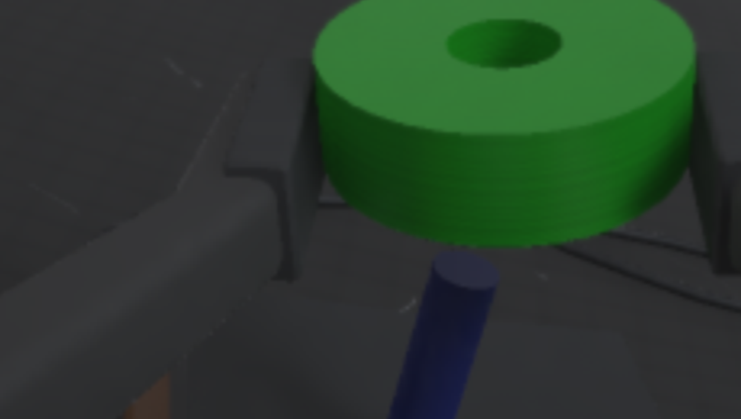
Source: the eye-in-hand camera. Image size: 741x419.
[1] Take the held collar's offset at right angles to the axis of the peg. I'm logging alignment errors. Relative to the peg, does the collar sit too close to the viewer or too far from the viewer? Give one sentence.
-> It sits too close to the viewer.
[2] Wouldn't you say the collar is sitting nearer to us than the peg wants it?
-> Yes
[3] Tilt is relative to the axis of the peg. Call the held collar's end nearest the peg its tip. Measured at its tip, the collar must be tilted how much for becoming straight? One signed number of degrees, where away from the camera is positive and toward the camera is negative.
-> -5.8°
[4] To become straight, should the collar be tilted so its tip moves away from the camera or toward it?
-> It should be tilted so its tip moves toward the camera.
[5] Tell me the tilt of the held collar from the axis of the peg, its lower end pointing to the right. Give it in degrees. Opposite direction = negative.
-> 15.1
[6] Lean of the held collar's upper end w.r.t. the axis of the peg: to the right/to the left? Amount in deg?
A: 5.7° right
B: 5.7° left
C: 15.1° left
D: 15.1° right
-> C
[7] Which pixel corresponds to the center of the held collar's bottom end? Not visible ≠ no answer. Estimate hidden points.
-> [506, 148]
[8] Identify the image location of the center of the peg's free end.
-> [466, 269]
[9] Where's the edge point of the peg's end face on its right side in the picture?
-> [499, 278]
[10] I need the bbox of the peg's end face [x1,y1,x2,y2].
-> [432, 250, 499, 288]
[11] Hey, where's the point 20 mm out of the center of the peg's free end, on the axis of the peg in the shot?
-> [511, 114]
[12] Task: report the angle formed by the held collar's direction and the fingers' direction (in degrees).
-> 90.0°
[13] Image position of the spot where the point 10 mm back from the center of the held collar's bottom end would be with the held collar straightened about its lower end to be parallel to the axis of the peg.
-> [532, 60]
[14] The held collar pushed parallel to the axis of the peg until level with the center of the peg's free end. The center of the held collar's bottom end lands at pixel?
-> [458, 308]
